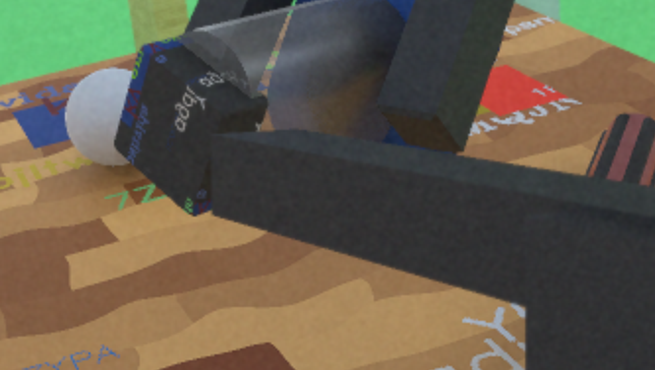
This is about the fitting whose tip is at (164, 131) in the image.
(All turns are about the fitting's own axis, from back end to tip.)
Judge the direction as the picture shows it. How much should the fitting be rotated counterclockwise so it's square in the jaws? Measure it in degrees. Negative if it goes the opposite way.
23
